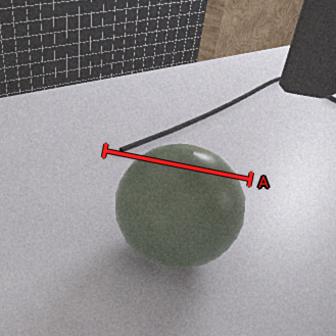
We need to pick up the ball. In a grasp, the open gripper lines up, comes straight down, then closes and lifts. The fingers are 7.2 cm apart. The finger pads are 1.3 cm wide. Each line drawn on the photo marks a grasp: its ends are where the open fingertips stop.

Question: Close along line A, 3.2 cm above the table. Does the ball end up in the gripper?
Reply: No.
